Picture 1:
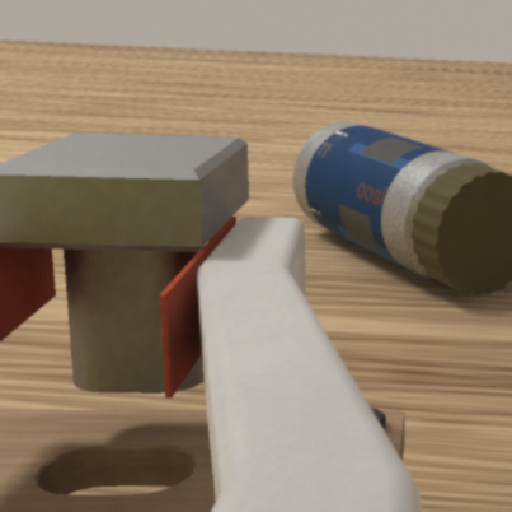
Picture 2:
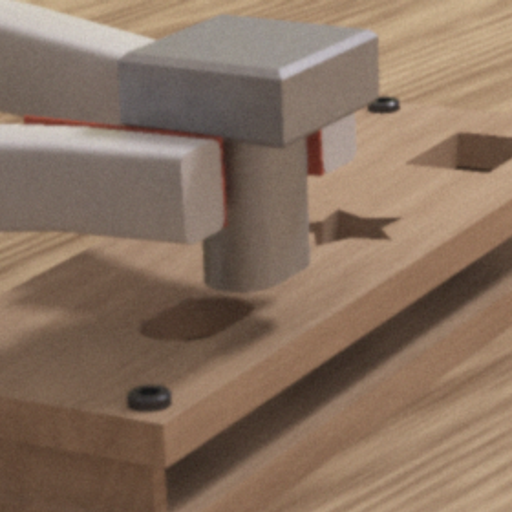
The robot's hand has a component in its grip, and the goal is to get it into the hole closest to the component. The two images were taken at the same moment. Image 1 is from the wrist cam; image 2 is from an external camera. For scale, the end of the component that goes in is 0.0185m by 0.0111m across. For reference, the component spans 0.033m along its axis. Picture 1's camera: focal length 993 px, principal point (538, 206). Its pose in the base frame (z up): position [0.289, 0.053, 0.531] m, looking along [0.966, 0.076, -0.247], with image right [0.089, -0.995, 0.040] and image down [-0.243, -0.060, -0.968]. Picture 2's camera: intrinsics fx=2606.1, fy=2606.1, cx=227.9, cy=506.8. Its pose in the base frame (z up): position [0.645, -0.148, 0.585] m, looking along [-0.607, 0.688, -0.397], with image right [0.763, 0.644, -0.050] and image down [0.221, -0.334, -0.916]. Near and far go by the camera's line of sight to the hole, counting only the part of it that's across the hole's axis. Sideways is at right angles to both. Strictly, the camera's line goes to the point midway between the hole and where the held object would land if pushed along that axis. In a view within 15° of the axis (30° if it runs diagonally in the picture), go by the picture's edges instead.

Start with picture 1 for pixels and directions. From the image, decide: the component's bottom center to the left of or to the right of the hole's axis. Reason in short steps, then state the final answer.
Bottom at (142, 376), hole at (117, 468)
Gap along the axis ≈ 8.5 mm
Pushed straight in, it lands at (145, 430)
Its miss has a component of 30.6 px to the right
Scale that way ≈ 7.74 px/mm
Offset = 30.6 / 7.74 = 4.0 mm
So: Right
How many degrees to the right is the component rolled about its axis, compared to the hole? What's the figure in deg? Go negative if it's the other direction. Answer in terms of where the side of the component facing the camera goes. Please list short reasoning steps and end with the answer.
Across its bottom, its midline runs from (77, 376) to (206, 377)
Matched to the hole, that would run from (76, 376) to (207, 377)
So it's rolled about 1° to the left
So: -1
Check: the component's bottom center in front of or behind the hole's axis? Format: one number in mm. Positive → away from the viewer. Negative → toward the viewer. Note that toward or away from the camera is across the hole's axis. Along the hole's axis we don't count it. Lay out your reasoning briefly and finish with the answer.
Picture 1: bottom at (142, 376), hole at (117, 468)
Picture 2: bottom at (257, 271), hole at (195, 317)
Let g be the gap along the axis, d the offset away from picture 1's camera, and s the offset to the right in picture 1
s ≈ 4.0 mm
In picture 1 it looks 12.3 mm out along the axis: 0.89 g + 0.46 d - 0.01 s = 12.3
In picture 2 it looks 9.1 mm across the axis (right is positive): 0.97 d - 0.24 s = 9.1
Solving: g = 8.5 mm, d = 10.4 mm
So: 10.4
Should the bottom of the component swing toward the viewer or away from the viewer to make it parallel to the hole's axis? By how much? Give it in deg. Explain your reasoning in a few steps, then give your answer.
Bottom at (142, 376)
30 mm back along its center line: (130, 172)
If it were straight, that would be at (129, 173)
The difference has a component of 0.5 px away from the viewer
At about 1.57 px/mm, that's 0.5 / 1.57 = 0.3 mm
Its tail end leans asin(0.3 / 30) = 1° that way, so its bottom points toward the viewer
So: 1 degree away
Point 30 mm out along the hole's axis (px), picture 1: (102, 256)
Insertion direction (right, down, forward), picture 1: [-0.04, 0.97, 0.25]
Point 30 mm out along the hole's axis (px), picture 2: (183, 115)
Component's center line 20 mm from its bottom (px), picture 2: (252, 134)
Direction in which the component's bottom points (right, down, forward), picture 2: [0.04, 0.91, 0.40]
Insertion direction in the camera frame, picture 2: [0.05, 0.92, 0.40]
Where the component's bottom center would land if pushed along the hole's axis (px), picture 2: (260, 328)
